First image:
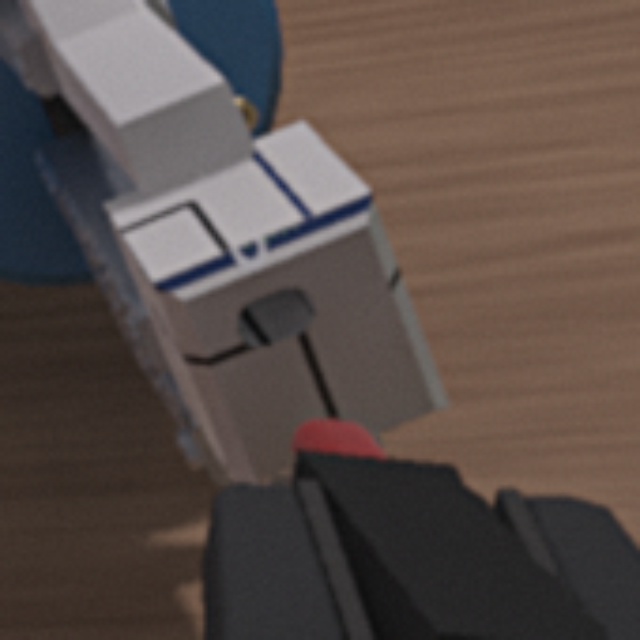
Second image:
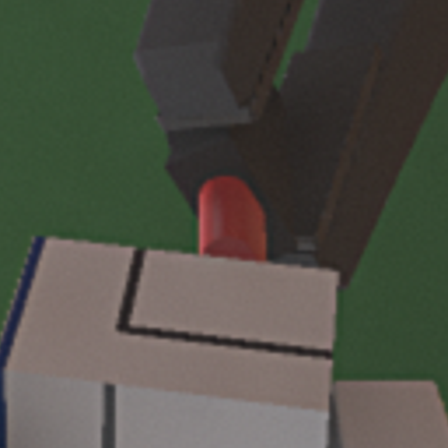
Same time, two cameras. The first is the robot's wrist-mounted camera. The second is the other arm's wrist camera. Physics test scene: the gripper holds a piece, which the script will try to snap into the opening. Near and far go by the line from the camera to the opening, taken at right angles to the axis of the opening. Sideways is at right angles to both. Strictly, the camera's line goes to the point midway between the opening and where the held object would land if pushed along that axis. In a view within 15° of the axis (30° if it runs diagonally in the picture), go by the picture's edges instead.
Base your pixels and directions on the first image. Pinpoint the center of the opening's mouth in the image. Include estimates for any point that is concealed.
(276, 317)
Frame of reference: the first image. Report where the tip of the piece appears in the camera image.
(330, 443)
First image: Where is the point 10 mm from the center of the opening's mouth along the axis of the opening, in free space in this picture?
(325, 383)
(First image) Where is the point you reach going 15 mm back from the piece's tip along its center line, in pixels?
(410, 544)
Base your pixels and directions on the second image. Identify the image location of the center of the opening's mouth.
(122, 321)
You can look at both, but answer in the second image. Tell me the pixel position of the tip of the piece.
(234, 268)
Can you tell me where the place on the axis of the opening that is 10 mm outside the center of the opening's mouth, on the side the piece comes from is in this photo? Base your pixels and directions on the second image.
(141, 240)
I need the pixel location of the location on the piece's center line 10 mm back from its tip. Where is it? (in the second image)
(231, 193)
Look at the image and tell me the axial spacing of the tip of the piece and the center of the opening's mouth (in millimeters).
6.8 mm
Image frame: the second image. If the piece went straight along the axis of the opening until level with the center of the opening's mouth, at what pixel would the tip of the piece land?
(225, 325)
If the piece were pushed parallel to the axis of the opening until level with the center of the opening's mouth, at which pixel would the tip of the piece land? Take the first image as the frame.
(297, 396)
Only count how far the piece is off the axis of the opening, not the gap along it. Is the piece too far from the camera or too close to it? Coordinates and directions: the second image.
Too close to the camera, by 1.9 mm.
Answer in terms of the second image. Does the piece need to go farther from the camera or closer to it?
Farther from the camera, by 1.9 mm.
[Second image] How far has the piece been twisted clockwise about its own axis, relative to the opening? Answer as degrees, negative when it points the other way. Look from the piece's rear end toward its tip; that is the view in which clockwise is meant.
30
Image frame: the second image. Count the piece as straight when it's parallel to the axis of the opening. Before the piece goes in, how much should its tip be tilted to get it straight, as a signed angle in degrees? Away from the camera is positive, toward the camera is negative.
+2°
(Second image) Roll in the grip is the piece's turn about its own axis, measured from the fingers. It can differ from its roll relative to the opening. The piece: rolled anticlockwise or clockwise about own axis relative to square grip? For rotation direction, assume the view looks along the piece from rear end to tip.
clockwise
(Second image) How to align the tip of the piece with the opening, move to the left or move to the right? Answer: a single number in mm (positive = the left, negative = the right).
8.0
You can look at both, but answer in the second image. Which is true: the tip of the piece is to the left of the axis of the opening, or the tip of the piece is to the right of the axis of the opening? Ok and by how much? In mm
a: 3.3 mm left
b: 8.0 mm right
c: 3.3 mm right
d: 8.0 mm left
b
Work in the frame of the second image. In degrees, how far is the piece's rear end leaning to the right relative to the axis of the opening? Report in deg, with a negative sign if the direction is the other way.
-7
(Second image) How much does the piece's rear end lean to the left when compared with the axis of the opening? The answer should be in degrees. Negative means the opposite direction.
7
